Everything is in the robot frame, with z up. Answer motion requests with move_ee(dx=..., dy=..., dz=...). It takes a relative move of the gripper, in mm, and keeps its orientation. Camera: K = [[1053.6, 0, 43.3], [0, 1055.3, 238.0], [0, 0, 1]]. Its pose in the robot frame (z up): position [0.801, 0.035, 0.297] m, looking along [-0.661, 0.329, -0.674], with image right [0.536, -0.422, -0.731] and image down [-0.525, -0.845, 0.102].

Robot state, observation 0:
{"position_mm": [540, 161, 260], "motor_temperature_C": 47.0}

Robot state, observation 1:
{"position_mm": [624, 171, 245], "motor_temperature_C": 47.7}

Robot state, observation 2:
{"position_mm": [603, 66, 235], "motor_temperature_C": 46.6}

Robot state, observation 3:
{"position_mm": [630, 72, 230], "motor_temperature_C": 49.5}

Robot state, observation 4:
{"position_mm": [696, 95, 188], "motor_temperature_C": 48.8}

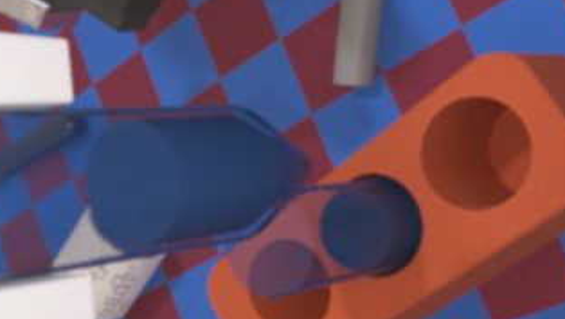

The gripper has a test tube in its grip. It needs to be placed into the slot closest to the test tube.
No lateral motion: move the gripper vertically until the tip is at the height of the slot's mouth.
move_ee(dx=0, dy=0, dz=-76)
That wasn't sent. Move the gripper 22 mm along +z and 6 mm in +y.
move_ee(dx=0, dy=6, dz=22)
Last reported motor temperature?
48.8 C
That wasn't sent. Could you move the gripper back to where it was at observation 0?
move_ee(dx=-156, dy=66, dz=72)
